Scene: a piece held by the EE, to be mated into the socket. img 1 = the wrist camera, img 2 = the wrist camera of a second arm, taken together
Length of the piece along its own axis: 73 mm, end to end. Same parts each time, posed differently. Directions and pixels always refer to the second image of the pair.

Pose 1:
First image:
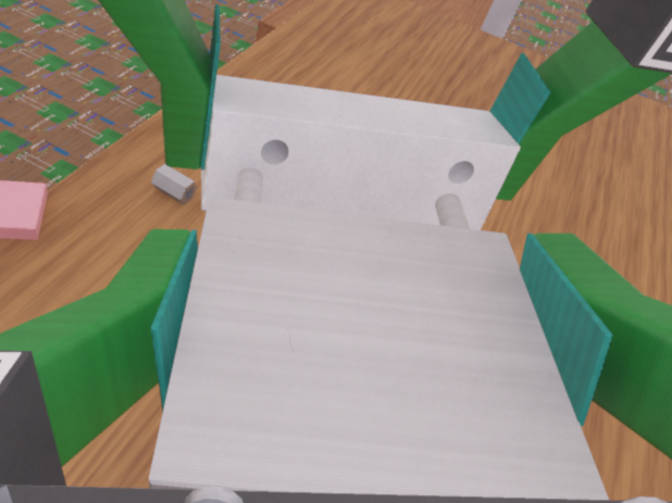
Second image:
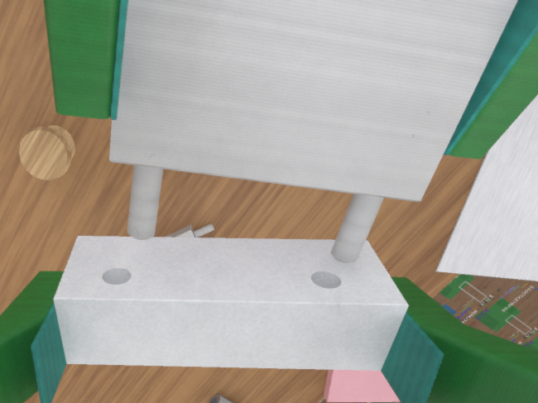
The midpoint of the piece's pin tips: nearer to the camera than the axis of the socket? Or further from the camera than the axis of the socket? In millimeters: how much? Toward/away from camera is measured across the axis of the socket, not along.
further, 5 mm
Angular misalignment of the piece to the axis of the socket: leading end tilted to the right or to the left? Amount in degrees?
left, 7 degrees
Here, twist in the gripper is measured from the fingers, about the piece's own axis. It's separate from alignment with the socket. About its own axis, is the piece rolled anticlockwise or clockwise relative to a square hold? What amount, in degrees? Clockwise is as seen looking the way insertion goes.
clockwise, 8 degrees
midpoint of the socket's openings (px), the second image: [220, 277]
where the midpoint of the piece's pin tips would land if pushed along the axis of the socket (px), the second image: [241, 266]

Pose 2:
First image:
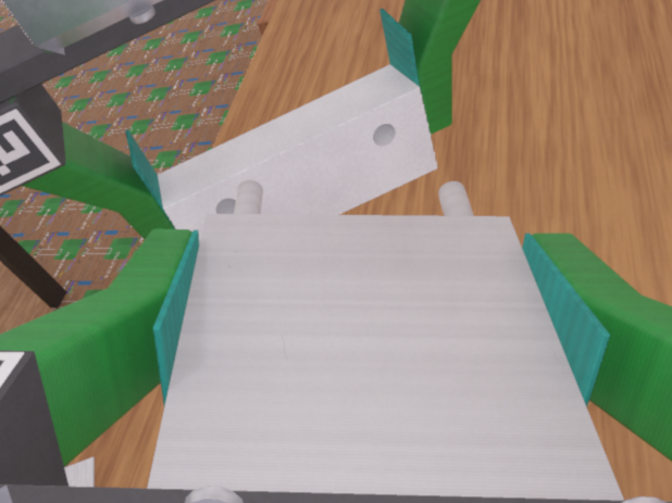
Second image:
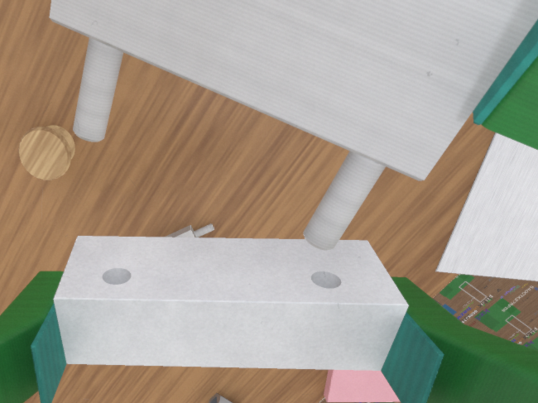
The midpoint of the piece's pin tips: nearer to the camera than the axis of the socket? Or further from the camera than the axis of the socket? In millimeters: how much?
nearer, 5 mm
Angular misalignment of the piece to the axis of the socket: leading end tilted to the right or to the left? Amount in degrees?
left, 17 degrees
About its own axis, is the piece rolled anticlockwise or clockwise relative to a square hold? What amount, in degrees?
0 degrees
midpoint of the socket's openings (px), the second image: [220, 277]
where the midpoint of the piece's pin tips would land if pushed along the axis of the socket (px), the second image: [194, 289]

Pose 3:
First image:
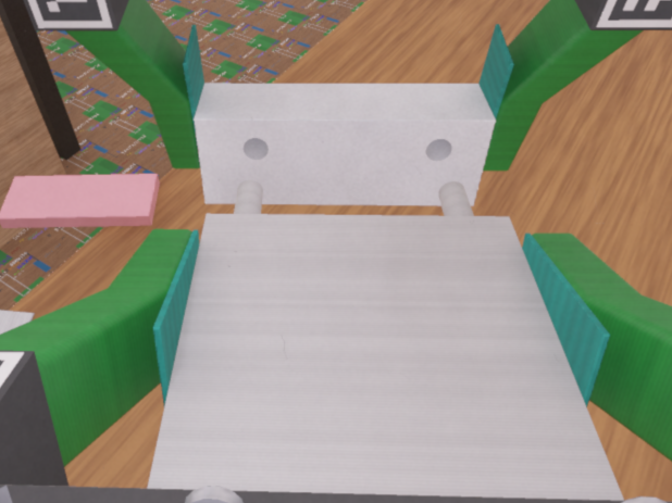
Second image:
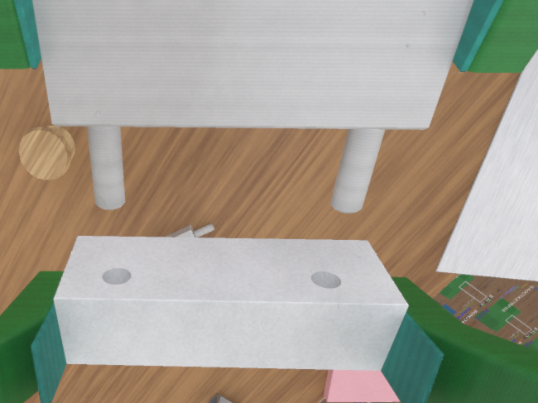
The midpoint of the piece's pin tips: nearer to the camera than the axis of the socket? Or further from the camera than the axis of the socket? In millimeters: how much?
0 mm
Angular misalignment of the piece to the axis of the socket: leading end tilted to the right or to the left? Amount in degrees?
0 degrees
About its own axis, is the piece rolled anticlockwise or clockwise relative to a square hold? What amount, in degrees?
0 degrees
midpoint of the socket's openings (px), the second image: [220, 277]
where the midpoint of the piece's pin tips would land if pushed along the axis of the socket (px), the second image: [220, 277]

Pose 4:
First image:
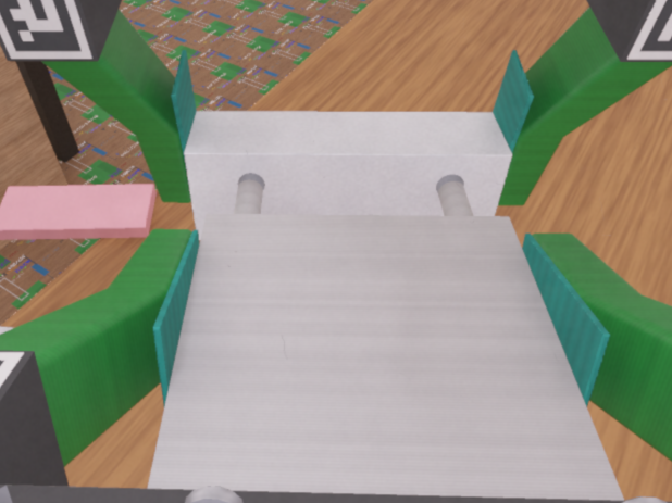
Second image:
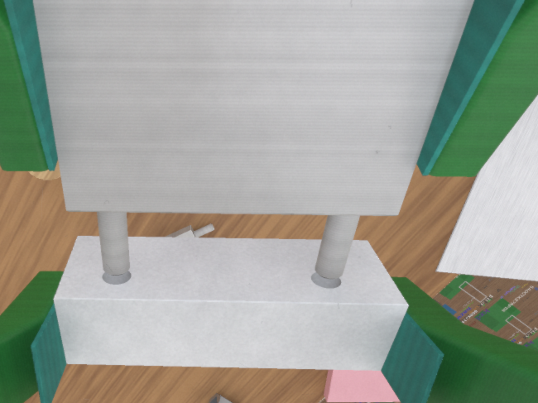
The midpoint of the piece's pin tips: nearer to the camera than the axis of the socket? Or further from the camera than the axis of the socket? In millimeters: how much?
0 mm
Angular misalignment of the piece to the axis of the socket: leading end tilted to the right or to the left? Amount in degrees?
0 degrees
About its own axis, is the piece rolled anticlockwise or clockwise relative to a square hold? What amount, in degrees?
0 degrees
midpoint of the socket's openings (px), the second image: [220, 277]
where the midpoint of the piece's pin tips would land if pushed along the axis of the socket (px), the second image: [221, 277]

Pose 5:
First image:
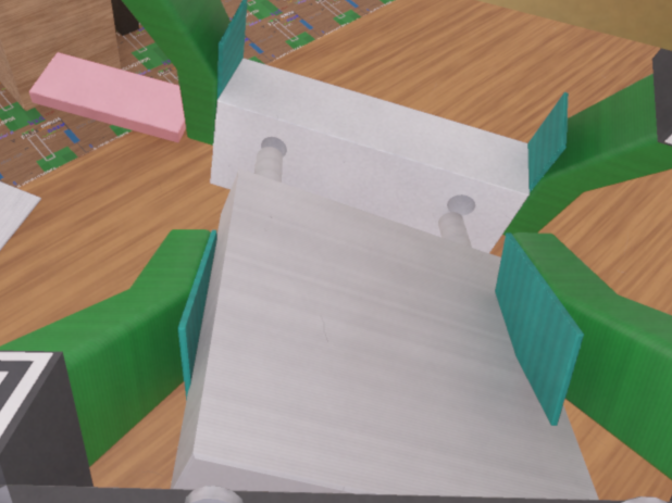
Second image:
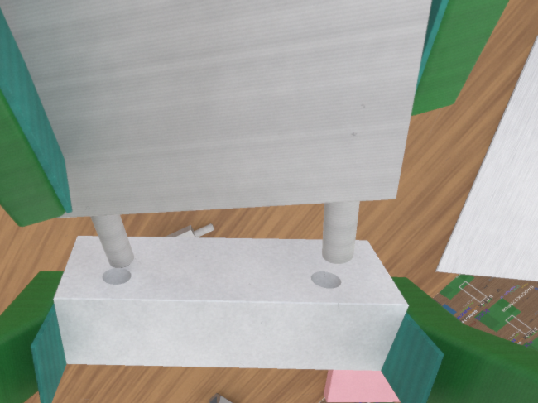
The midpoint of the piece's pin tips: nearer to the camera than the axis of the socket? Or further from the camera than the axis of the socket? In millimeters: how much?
0 mm
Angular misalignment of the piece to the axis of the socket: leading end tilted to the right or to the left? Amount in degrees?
right, 11 degrees
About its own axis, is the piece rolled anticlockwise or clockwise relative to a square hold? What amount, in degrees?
clockwise, 22 degrees
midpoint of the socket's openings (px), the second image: [220, 277]
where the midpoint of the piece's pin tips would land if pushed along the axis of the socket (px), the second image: [220, 278]

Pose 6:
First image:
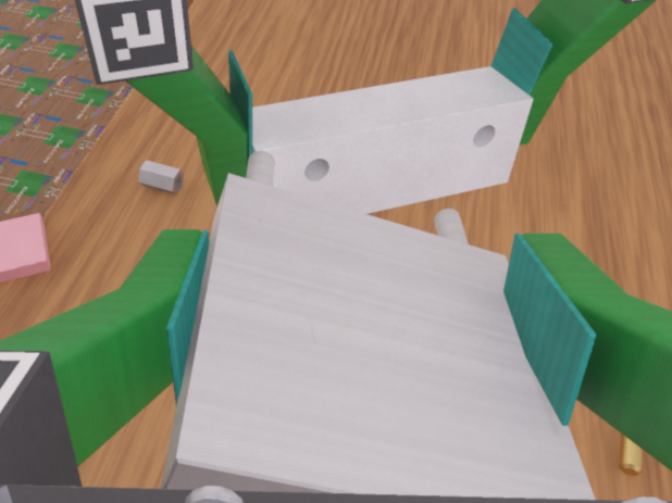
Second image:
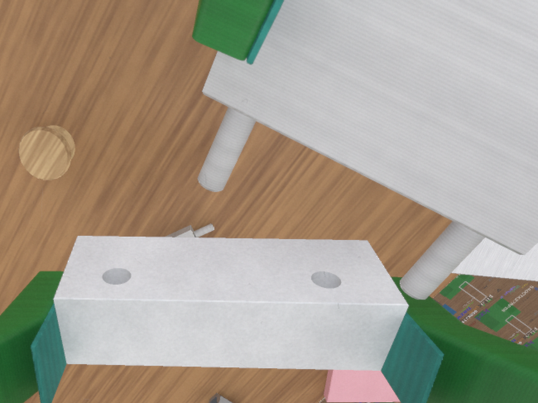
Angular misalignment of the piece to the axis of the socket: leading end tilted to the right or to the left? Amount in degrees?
left, 20 degrees
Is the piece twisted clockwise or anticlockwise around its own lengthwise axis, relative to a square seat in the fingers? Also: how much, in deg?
clockwise, 20 degrees
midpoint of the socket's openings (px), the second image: [220, 277]
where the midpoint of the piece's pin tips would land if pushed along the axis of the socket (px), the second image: [298, 279]
